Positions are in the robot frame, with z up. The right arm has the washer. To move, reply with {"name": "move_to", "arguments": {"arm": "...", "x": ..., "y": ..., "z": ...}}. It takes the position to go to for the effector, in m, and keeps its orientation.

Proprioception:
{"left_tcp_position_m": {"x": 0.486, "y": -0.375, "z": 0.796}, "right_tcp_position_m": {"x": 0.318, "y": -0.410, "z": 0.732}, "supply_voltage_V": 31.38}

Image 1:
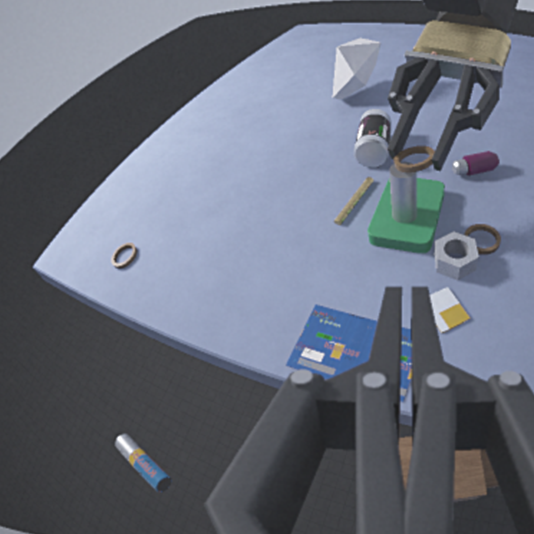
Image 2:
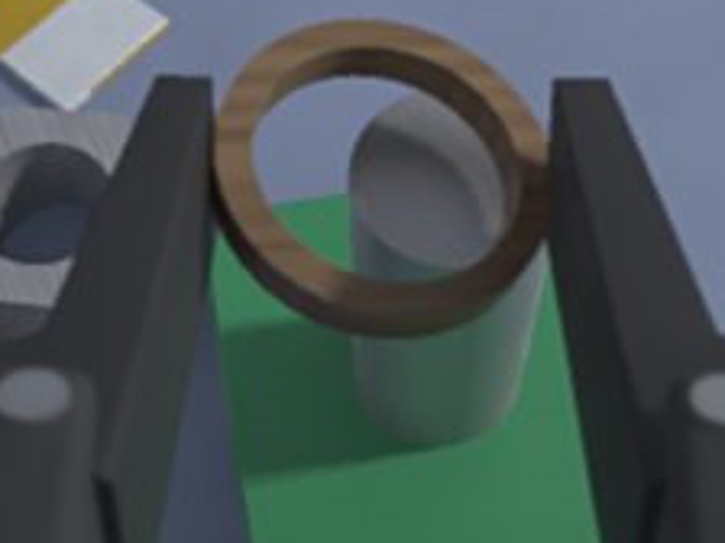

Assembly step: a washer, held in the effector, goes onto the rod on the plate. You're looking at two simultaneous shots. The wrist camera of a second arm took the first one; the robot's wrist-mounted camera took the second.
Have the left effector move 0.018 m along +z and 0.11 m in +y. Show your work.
Now at {"x": 0.486, "y": -0.375, "z": 0.796}
Move by {"x": 0.000, "y": 0.110, "z": 0.018}
x: 0.486 + 0.000 = 0.486
y: -0.375 + 0.110 = -0.265
z: 0.796 + 0.018 = 0.814
Answer: {"name": "move_to", "arguments": {"arm": "left", "x": 0.486, "y": -0.265, "z": 0.814}}
